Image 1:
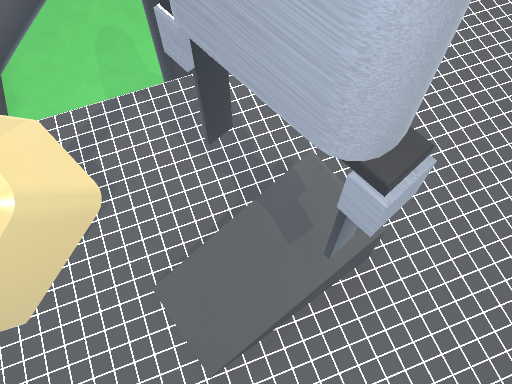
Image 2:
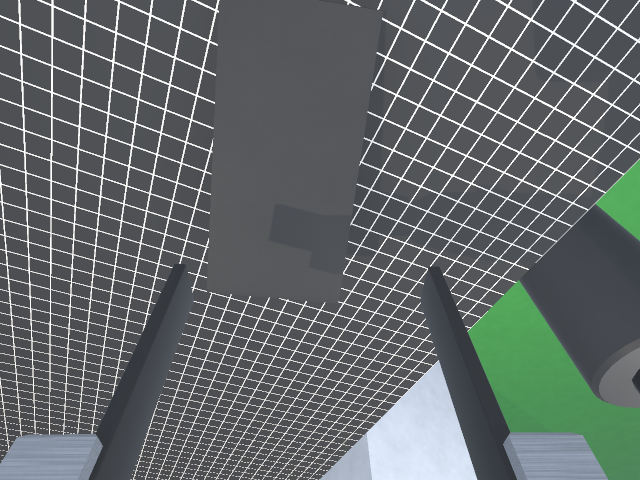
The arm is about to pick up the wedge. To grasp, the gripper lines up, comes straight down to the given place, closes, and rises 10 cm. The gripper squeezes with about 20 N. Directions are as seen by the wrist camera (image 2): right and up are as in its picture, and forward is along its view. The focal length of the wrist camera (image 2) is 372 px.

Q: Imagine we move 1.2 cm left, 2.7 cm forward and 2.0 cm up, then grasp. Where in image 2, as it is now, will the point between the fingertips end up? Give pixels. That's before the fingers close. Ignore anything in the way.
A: (278, 220)

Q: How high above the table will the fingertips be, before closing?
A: 3.8 cm

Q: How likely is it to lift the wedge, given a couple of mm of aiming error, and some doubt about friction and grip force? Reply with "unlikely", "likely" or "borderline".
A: unlikely

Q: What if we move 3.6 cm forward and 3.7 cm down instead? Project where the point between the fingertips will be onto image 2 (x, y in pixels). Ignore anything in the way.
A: (311, 364)

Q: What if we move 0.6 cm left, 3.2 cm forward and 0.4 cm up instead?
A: (296, 262)

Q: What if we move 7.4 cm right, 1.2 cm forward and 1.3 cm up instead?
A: (526, 238)

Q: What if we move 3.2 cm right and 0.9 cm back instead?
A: (421, 285)
